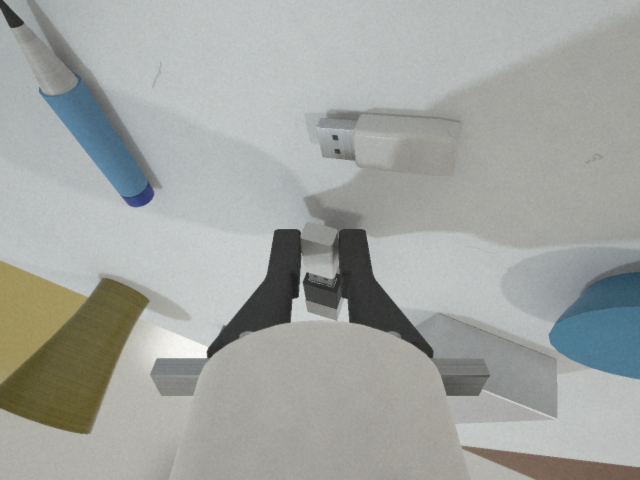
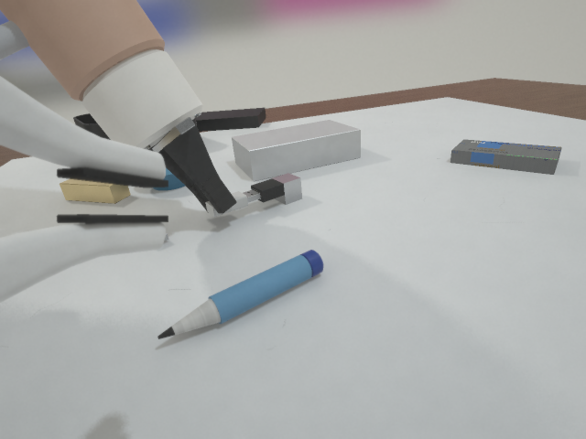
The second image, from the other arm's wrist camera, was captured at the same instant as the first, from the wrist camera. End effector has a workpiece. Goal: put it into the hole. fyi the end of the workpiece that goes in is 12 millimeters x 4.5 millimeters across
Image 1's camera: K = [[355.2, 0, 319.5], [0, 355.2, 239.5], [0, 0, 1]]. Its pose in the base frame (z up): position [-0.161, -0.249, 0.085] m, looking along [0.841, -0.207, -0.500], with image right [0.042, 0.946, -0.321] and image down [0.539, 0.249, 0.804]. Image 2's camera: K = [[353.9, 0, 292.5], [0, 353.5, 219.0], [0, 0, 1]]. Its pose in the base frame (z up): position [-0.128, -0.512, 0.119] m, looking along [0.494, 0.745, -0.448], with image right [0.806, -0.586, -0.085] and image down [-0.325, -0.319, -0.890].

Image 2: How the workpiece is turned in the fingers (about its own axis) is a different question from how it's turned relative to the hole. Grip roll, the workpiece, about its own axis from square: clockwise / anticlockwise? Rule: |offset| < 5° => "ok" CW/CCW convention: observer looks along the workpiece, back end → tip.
Clockwise
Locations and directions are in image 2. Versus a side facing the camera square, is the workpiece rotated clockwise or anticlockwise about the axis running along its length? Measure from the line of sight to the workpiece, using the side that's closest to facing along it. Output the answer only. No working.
Clockwise
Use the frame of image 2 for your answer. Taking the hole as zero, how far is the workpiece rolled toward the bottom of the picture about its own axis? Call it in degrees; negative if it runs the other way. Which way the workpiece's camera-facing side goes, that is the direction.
0
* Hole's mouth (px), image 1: [322, 279]
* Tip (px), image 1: [322, 279]
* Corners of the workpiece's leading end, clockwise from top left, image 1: [312, 271], [335, 278], [332, 286], [309, 279]
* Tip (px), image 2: [256, 193]
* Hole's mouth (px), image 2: [256, 193]
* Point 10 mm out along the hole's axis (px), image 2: [246, 197]
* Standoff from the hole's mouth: 0 mm
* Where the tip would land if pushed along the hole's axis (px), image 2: [257, 193]
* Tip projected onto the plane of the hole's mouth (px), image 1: [322, 279]
